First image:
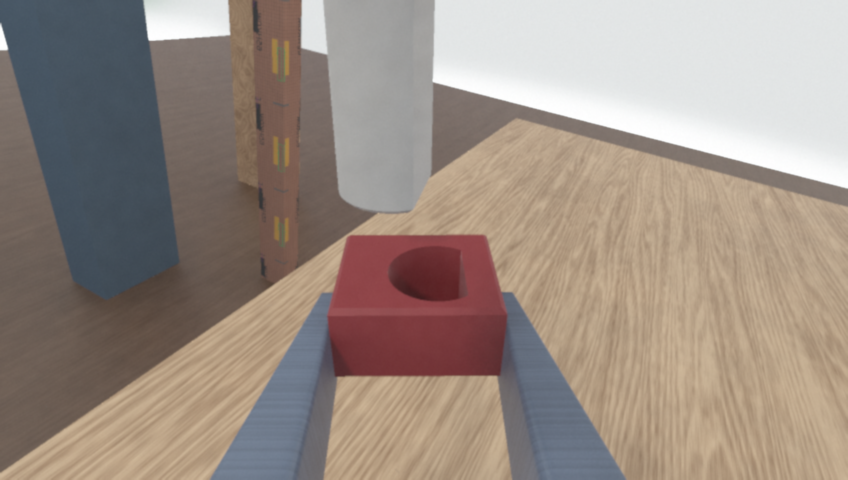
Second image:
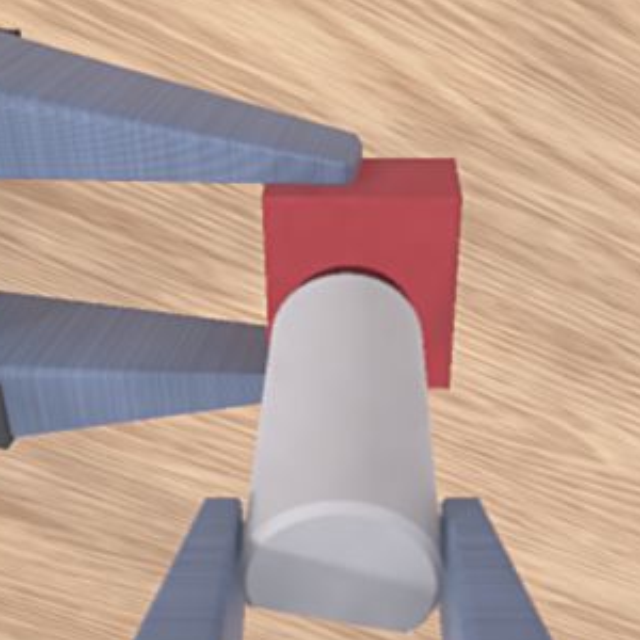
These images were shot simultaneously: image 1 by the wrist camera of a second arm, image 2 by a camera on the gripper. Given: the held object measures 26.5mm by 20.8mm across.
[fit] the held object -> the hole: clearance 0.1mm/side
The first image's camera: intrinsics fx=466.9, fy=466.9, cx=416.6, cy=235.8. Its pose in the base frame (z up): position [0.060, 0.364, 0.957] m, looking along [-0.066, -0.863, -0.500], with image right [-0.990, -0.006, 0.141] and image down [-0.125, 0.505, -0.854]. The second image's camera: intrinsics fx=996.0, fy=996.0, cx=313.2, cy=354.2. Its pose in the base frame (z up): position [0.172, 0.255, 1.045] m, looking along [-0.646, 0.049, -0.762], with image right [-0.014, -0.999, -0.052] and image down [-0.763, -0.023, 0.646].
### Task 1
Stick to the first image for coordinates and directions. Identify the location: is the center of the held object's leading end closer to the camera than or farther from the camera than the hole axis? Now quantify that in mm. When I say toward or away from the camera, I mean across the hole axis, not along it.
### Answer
Closer, 0.1 mm
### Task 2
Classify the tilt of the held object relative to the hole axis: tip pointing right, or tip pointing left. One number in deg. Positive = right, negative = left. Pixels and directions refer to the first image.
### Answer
0
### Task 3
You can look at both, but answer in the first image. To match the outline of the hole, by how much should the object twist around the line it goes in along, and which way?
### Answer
Anticlockwise, 12°.
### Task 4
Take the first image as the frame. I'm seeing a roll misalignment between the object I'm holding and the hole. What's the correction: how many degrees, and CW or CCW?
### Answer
12° CCW
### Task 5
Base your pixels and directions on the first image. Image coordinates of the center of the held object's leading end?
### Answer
(393,192)
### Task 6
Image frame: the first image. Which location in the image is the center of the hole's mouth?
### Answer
(436,271)
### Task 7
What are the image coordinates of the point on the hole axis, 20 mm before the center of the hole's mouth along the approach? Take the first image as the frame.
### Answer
(437,205)
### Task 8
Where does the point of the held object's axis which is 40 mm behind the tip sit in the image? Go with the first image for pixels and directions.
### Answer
(389,13)
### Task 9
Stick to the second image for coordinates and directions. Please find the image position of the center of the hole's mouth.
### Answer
(349,323)
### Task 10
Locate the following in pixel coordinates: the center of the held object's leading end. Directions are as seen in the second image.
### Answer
(346,337)
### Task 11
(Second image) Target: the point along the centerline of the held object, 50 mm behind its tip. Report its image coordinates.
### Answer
(342,529)
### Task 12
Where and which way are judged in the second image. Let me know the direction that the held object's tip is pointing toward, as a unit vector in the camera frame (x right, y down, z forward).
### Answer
[0.04, -0.54, 0.84]
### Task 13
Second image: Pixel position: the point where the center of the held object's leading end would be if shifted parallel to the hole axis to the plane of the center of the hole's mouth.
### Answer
(349,275)
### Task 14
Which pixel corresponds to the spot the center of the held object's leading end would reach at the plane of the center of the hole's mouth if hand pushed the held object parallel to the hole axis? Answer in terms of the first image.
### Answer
(395,271)
